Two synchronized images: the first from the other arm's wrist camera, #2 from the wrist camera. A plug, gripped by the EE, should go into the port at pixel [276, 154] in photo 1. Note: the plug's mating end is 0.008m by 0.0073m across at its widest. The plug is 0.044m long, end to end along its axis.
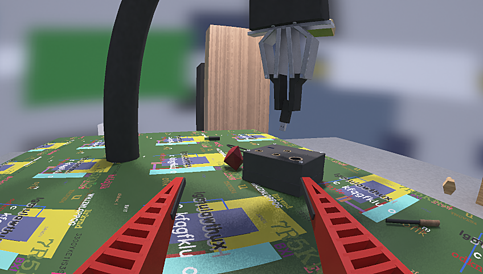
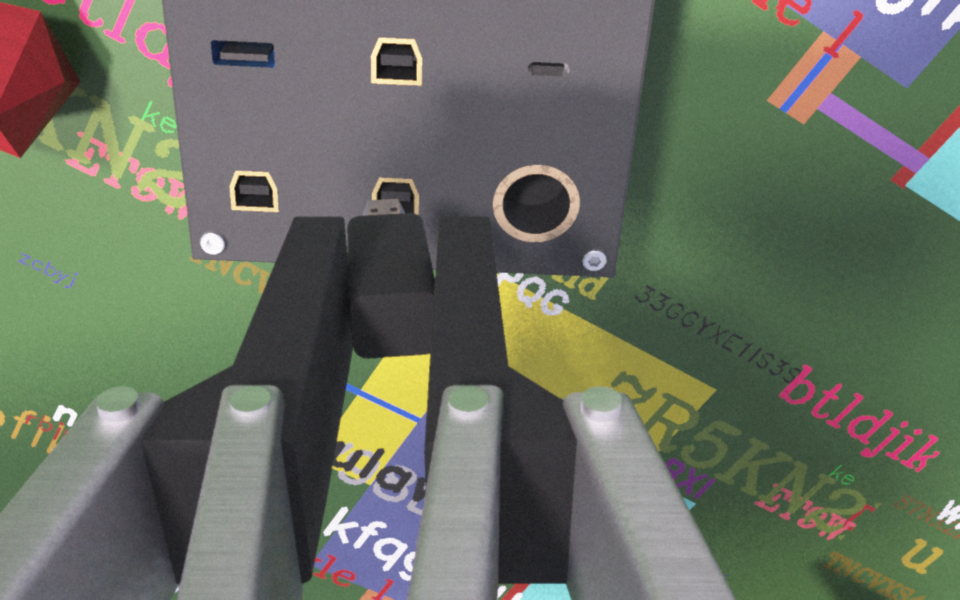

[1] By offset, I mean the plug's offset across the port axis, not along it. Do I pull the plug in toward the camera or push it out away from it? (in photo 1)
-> Pull it in toward the camera, 11.1 mm.

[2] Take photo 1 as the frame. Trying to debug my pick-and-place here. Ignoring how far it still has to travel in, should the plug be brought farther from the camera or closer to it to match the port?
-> Closer

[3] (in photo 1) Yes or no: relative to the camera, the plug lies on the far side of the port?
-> Yes

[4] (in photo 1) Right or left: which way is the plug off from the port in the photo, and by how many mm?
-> Right, 6.8 mm

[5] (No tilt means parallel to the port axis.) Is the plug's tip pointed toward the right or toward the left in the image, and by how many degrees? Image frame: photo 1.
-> Toward the left, 10°

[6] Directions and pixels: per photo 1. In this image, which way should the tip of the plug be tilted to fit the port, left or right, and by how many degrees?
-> Right, 10 degrees

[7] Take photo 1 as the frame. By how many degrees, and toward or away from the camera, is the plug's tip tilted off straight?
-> 3 degrees, toward the camera.
